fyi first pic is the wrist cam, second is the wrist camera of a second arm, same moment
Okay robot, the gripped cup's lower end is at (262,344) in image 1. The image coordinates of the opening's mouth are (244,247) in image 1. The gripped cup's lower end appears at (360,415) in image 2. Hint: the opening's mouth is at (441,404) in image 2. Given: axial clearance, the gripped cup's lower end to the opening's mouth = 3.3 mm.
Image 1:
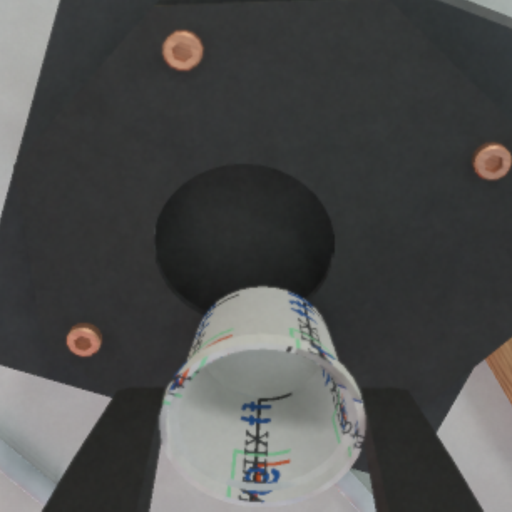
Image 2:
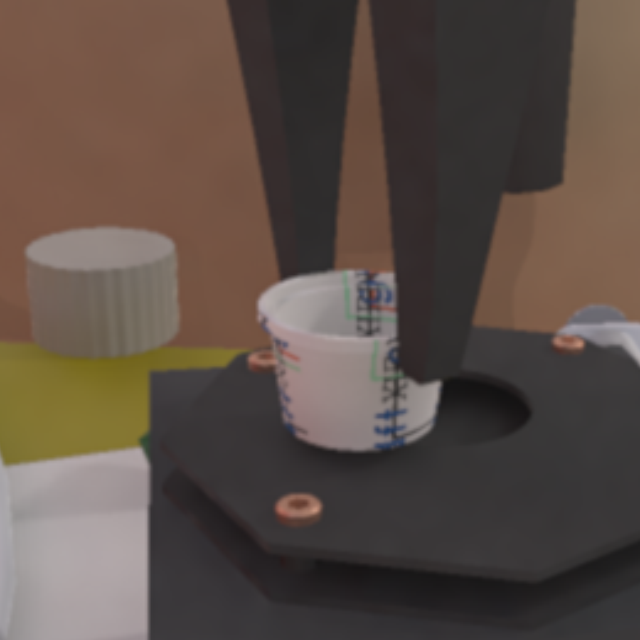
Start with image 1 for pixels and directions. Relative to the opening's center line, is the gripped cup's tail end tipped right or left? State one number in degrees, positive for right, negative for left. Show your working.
Leading end at (262,344)
10 mm back along its center line: (262,385)
If it were straight, that would be at (262,385)
The difference has a component of 0.0 px left
At about 6.25 px/mm, that's 0.0 / 6.25 = 0.0 mm
Its tail end leans asin(0.0 / 10) = 0° that way
Answer: 0
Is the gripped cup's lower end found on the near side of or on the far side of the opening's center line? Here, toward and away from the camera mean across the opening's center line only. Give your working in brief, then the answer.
Image 1: leading end at (262,344), opening at (244,247)
Image 2: leading end at (360,415), opening at (441,404)
Let g be the gap along the axis, d the offset away from image 1's camera, and s the offset to the right in image 1
s ≈ 3.6 mm
In image 1 it looks 16.4 mm out along the axis: 0.51 g + 0.86 d - 0.03 s = 16.4
In image 2 it looks -2.2 mm out along the axis: 0.91 g - 0.23 d - 0.36 s = -2.2
Solving: g = 3.4 mm, d = 17.2 mm
Answer: Far side
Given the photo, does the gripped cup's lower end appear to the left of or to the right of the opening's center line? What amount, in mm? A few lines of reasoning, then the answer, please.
Leading end at (262,344), opening at (244,247)
Gap along the axis ≈ 3.3 mm
Pushed straight in, it lands at (262,332)
Its miss has a component of 20.4 px right
Scale that way ≈ 5.7 px/mm
Offset = 20.4 / 5.7 = 3.6 mm
Answer: Right, 3.6 mm
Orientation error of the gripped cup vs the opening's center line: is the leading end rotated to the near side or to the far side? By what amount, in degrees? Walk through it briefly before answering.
If it were straight, the gripped cup would be seen about 38° from end-on
It's seen about 38° from end-on
Its tail end leans 38 - 38 = 0°
Answer: 0°
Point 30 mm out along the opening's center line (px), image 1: (237,369)
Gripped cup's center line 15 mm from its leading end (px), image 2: (361,327)
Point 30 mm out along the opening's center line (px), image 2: (447,233)
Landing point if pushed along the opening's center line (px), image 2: (359,434)
